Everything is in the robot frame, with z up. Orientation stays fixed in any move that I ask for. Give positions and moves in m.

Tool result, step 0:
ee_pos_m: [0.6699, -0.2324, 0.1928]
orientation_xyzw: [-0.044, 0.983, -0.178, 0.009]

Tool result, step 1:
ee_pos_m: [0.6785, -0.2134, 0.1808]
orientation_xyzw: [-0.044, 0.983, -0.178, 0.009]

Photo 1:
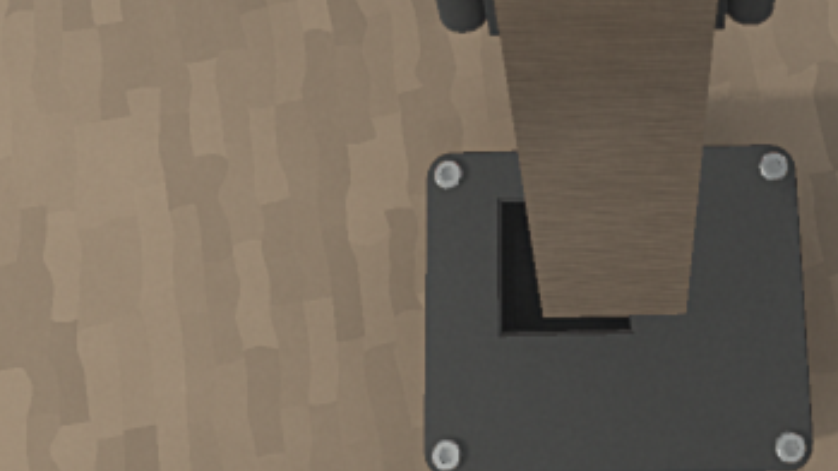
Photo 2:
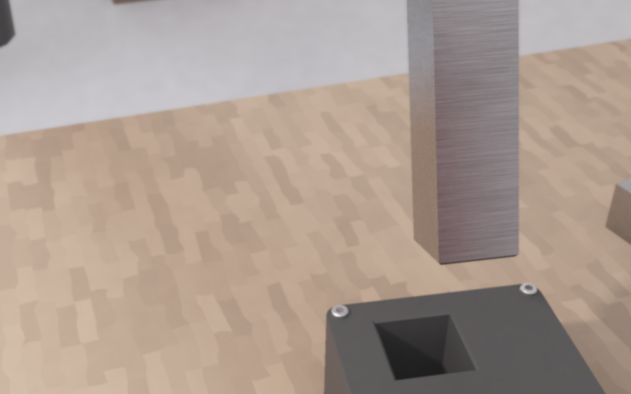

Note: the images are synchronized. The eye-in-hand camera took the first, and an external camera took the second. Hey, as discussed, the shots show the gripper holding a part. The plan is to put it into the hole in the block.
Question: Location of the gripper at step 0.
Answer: [0.6699, -0.2324, 0.1928]
